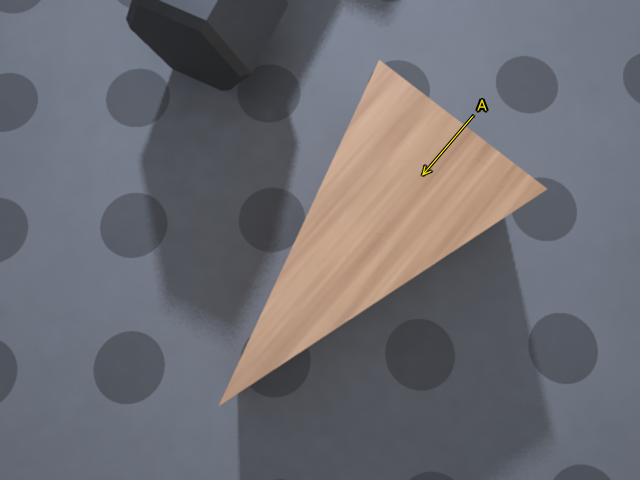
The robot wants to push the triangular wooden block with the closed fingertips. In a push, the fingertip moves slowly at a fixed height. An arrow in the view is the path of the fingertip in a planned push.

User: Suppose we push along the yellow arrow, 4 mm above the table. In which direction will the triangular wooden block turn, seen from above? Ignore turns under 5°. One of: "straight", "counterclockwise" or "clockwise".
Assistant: straight

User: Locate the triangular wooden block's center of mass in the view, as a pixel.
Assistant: (379, 222)
